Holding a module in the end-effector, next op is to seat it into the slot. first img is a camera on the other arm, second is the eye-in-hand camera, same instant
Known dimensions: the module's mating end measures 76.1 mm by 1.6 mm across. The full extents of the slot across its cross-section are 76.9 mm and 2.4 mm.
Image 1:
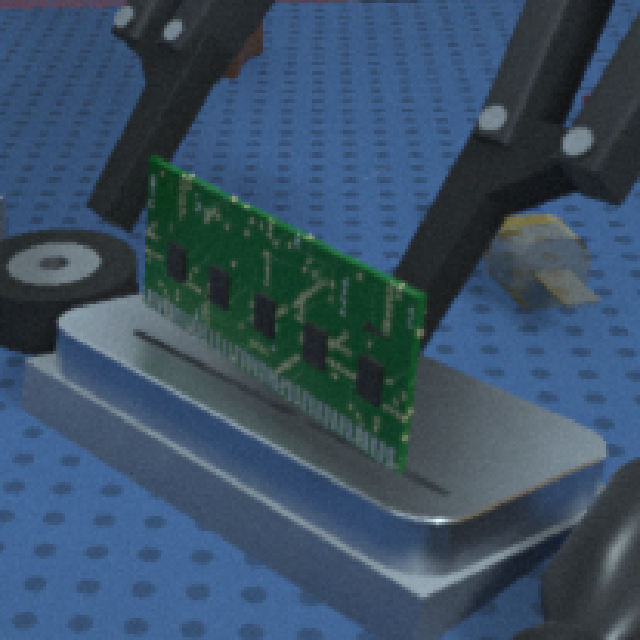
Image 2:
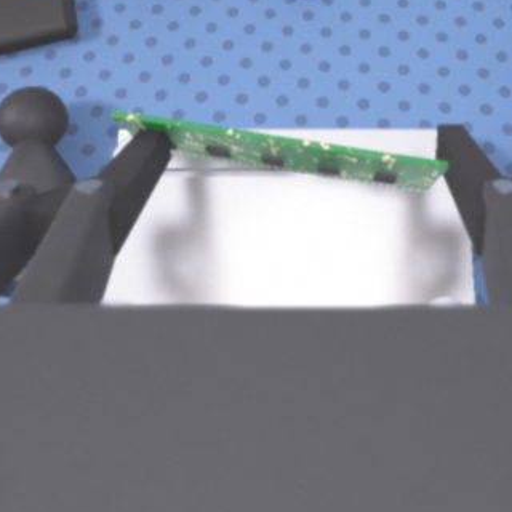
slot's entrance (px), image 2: (271, 172)
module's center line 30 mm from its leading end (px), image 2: (277, 139)
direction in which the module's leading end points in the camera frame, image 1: [-0.02, 0.93, 0.38]
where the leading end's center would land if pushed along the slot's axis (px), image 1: (256, 396)
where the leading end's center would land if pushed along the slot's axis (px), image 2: (285, 170)
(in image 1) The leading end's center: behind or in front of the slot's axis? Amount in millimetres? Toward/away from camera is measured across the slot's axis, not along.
behind, 2.1 mm
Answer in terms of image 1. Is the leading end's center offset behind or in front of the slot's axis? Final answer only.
behind
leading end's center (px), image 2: (284, 168)
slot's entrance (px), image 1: (274, 403)
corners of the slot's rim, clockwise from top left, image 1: (133, 333), (142, 331), (447, 490), (438, 493)
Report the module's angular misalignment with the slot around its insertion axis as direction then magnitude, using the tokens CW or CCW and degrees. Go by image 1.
CW 9
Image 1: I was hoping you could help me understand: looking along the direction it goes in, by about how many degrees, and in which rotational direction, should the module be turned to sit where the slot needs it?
9° counterclockwise
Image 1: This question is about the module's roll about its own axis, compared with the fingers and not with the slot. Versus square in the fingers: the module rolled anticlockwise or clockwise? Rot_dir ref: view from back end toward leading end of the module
clockwise
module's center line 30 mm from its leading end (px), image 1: (269, 222)
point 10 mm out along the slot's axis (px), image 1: (280, 352)
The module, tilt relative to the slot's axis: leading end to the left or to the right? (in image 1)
right
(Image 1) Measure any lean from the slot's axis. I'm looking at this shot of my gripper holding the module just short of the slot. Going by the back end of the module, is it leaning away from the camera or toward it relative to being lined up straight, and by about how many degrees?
Toward the camera, 3°
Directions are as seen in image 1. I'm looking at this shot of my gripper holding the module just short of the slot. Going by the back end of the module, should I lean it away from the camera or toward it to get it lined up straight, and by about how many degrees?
Away from the camera, 3°
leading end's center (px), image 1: (258, 378)
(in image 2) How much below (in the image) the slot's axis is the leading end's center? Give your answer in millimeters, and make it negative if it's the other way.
-0.6
